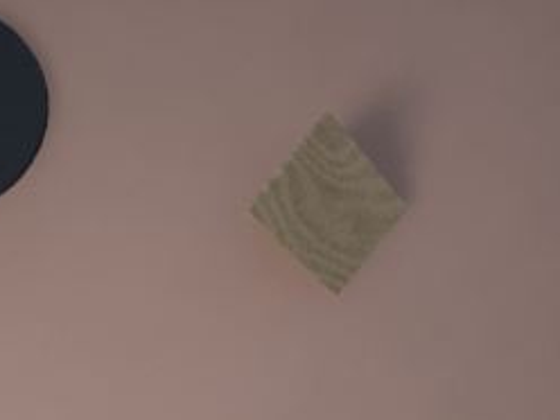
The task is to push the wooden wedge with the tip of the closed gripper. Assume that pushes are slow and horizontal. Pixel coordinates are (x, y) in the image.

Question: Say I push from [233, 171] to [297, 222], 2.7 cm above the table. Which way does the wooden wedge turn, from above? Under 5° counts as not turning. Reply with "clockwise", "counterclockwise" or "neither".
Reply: counterclockwise
